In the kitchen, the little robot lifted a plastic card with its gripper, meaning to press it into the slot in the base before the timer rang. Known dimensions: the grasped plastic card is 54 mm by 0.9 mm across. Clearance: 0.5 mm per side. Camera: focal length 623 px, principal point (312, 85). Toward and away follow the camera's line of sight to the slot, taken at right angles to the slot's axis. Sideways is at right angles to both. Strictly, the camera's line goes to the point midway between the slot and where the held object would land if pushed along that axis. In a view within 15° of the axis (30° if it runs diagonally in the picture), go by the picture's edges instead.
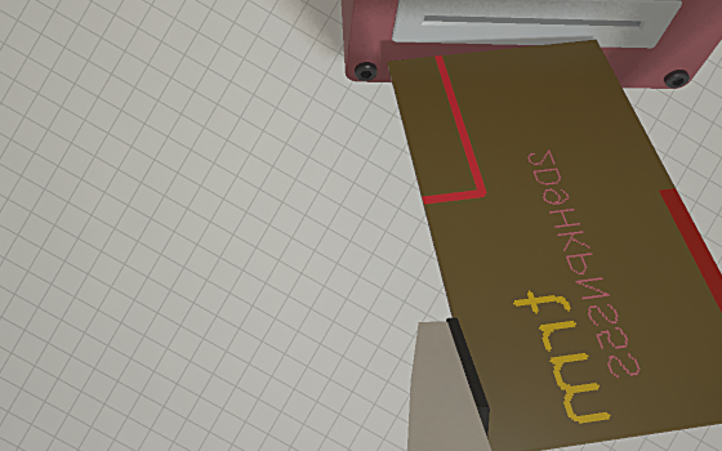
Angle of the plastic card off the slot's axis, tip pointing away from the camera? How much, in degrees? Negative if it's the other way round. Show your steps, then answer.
Tip at (492, 50)
50 mm back along its center line: (565, 236)
If it were straight, that would be at (542, 229)
The difference has a component of 13.3 px away from the camera
At about 2.3 px/mm, that's 13.3 / 2.3 = 5.8 mm
Its tail end leans asin(5.8 / 50) = 7° that way, so its tip points towards the camera
Final answer: -7

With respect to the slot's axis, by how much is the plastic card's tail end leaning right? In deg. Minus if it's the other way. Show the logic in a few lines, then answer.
Tip at (492, 50)
50 mm back along its center line: (565, 236)
If it were straight, that would be at (542, 229)
The difference has a component of 19.7 px right
At about 5.21 px/mm, that's 19.7 / 5.21 = 3.8 mm
Its tail end leans asin(3.8 / 50) = 4° that way, so its tip points left
Final answer: 4

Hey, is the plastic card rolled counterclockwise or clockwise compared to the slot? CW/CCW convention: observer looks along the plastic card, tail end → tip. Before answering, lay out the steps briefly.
Across its tip, its midline runs from (392, 61) to (590, 40)
Matched to the slot, that would run from (393, 57) to (588, 44)
So it's rolled about 3° counterclockwise
Final answer: counterclockwise

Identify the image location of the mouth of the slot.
(533, 23)

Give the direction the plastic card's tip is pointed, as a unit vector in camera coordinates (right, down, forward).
[-0.12, -0.79, 0.60]

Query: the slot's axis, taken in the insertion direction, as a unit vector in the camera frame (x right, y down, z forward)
[-0.01, -0.75, 0.66]

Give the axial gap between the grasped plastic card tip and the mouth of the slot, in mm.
4.5
